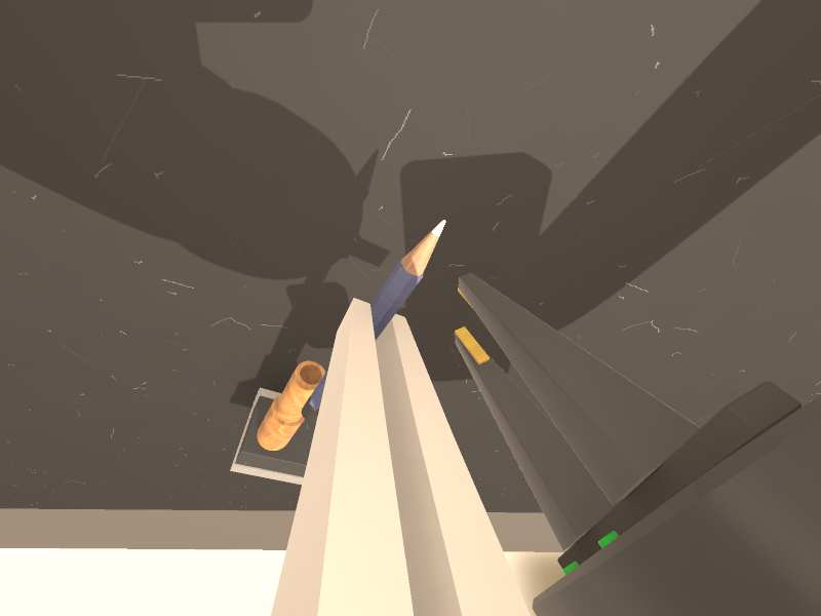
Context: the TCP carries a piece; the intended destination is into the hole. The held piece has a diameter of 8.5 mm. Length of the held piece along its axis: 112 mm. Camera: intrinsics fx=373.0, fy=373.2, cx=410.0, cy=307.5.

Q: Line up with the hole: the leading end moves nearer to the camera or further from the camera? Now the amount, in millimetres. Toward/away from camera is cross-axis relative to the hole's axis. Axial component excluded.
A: Further, 20.2 mm
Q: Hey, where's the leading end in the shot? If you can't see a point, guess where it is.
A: [310, 413]
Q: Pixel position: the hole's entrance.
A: [311, 374]
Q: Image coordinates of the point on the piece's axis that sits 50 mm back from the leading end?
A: [353, 351]
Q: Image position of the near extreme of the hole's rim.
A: [305, 382]
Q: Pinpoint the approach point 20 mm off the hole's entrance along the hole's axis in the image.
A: [324, 352]
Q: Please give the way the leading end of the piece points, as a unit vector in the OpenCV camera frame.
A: [-0.48, 0.63, 0.61]
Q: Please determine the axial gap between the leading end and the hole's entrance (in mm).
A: 3.2 mm
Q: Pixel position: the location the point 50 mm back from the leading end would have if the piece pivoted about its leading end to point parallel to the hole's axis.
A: [353, 351]
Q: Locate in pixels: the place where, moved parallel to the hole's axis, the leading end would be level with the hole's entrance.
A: [307, 416]
